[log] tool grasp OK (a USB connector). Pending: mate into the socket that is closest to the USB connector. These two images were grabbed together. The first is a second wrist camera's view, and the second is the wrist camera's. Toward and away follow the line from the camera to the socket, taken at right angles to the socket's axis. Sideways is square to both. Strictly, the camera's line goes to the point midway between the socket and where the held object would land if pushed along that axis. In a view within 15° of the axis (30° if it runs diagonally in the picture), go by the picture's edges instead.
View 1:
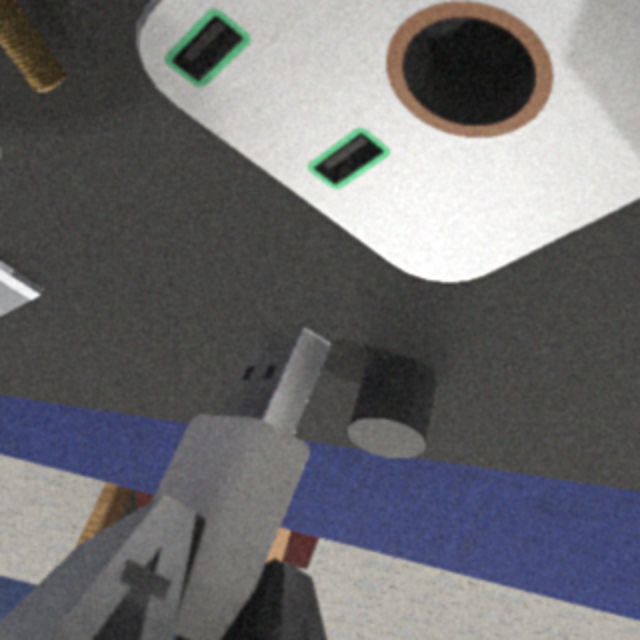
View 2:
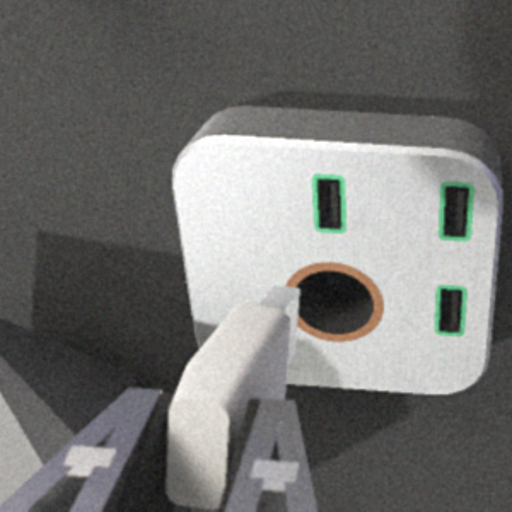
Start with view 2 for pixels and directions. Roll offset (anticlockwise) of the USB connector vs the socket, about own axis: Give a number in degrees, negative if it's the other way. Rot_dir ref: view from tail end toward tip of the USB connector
-3

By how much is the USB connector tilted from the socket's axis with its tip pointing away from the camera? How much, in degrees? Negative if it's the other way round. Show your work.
If it were straight, the USB connector would be seen about 45° from end-on
It's seen about 32° from end-on
Its tail end leans 45 - 32 = 13° nearer to the camera, so its tip points further from the camera
Answer: 13

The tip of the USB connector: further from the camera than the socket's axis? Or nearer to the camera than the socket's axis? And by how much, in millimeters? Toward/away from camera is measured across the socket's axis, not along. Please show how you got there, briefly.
View 2: tip at [284, 320], socket at [329, 204]
View 1: tip at [292, 338], socket at [348, 159]
Let g be the gap along the axis, d the offset away from view 2's camera, and s the offset to the right in view 2
s ≈ -0.4 mm
In view 2 it looks 20.1 mm out along the axis: 0.58 g + 0.82 d = 20.1
In view 1 it looks 23.4 mm out along the axis: 0.72 g - 0.49 d - 0.48 s = 23.4
Solving: g = 33.0 mm, d = 1.2 mm
Answer: 1.2 mm further

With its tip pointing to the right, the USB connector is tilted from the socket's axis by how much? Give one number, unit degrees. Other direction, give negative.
7

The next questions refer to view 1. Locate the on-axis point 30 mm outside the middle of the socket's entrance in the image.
[290, 318]

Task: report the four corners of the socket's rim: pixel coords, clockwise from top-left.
[311, 167], [361, 131], [385, 151], [335, 185]

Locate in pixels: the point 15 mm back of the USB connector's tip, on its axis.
[239, 455]

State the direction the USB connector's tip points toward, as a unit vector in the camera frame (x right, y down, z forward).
[0.31, -0.81, 0.50]

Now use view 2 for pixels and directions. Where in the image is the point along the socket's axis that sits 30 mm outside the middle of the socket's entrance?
[293, 303]

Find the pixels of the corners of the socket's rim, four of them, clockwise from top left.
[316, 177], [340, 179], [342, 229], [318, 228]

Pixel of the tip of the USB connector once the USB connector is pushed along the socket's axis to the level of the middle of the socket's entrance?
[325, 208]

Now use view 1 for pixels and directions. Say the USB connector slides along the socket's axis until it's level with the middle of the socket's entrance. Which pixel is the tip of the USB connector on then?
[355, 159]

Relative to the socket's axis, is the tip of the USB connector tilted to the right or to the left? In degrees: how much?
5 degrees right

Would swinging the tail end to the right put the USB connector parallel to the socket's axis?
Yes
